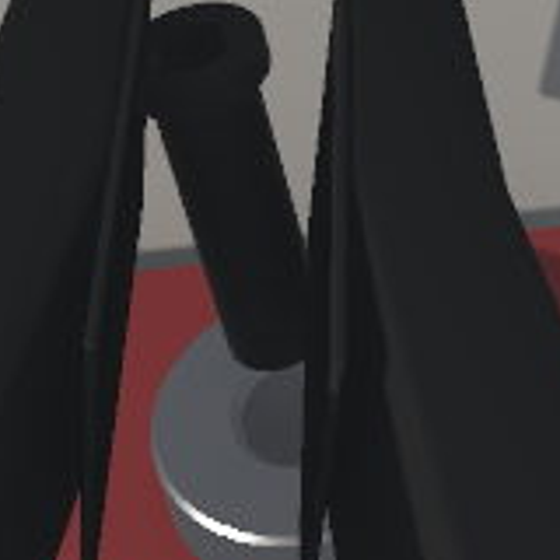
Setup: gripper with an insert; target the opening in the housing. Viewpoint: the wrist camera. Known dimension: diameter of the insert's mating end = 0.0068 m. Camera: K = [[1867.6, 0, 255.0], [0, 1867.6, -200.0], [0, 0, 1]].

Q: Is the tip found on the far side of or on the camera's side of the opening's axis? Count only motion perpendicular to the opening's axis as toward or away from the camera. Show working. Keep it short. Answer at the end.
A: Tip at (277, 332), opening at (303, 404)
Gap along the axis ≈ 9.6 mm
Pushed straight in, it lands at (302, 426)
Its miss has a component of 21.5 px towards the camera
Scale that way ≈ 11.53 px/mm
Offset = 21.5 / 11.53 = 1.9 mm
Answer: camera's side
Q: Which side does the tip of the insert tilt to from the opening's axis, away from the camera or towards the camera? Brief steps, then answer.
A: Tip at (277, 332)
20 mm back along its center line: (205, 96)
If it were straight, that would be at (216, 109)
The difference has a component of 16.0 px away from the camera
At about 10.69 px/mm, that's 16.0 / 10.69 = 1.5 mm
Its rear end leans asin(1.5 / 20) = 4° that way, so its tip points towards the camera
Answer: towards
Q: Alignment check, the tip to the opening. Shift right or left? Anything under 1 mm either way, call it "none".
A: none
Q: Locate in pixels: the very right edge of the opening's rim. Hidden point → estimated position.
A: (366, 385)
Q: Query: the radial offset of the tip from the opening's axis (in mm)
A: 1.9 mm
